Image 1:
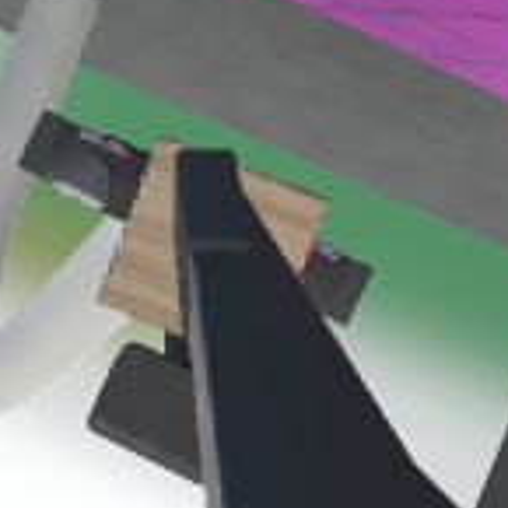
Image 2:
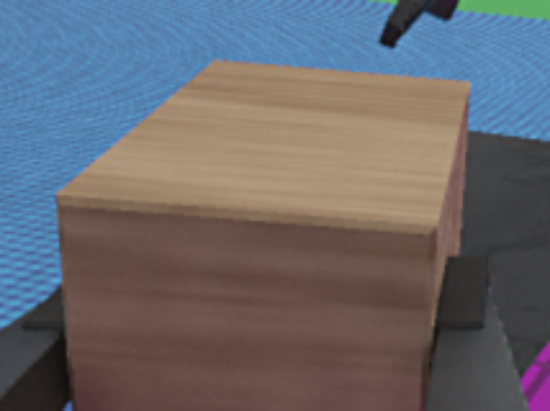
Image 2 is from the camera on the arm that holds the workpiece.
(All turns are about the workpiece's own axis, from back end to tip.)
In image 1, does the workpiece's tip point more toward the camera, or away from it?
Toward
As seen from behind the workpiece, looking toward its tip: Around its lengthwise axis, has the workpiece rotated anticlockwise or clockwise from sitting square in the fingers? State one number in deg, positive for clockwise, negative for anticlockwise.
+5.0
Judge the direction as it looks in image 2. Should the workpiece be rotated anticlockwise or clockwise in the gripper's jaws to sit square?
Anticlockwise
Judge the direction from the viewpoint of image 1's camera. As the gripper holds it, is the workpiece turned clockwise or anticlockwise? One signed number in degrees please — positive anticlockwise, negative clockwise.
+5.0
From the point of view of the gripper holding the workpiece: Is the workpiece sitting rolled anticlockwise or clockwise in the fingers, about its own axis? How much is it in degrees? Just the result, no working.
Clockwise, 5.0 deg
